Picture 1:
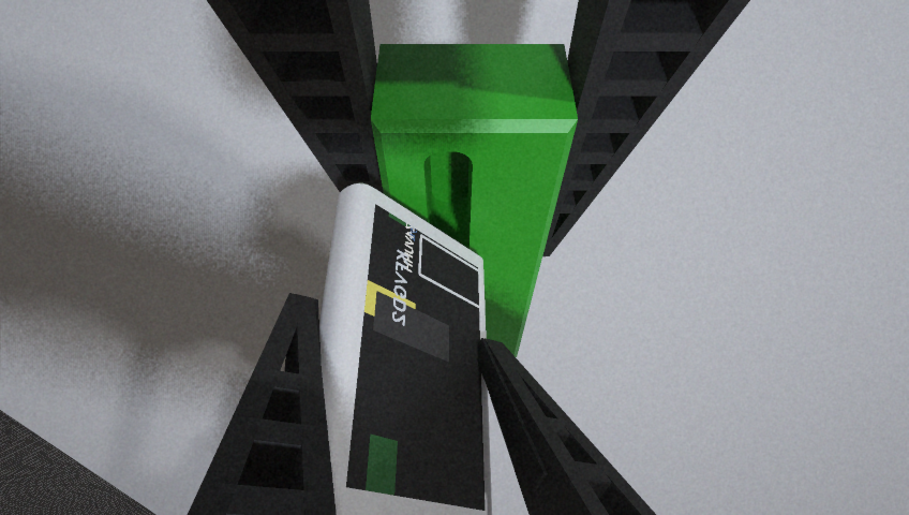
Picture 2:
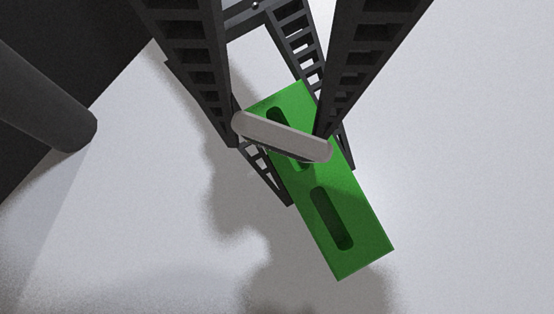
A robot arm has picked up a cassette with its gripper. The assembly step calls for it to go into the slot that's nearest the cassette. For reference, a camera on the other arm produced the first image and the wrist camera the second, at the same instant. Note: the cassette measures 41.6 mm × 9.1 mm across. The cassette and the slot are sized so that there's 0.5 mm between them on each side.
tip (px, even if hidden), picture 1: (417, 228)
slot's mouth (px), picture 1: (449, 216)
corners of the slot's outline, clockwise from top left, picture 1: (422, 151), (473, 151), (468, 264), (430, 264)
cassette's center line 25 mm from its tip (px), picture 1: (412, 327)
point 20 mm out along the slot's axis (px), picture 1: (448, 291)
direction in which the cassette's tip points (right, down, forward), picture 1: [0.00, -0.84, 0.54]
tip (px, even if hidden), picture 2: (277, 145)
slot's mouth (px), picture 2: (287, 139)
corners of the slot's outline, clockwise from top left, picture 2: (263, 111), (278, 103), (312, 166), (297, 174)
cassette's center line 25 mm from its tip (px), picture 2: (278, 142)
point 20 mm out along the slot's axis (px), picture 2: (290, 136)
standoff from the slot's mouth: 3 mm
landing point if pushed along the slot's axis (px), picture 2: (277, 145)
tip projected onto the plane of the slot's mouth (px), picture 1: (417, 216)
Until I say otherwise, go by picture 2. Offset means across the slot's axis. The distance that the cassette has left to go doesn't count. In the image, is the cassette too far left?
Yes
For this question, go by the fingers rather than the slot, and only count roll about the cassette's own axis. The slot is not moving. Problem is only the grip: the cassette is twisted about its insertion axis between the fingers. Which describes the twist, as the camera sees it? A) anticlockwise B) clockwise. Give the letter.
B
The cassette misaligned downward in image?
Yes
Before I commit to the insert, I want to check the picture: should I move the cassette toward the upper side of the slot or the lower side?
Move it toward the upper side in the picture.
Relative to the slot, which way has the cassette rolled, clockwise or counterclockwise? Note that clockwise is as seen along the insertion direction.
counterclockwise
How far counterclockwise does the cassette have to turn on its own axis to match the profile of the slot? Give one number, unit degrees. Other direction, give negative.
-41.6
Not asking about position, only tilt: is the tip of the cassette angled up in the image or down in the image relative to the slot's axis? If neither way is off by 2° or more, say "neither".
neither
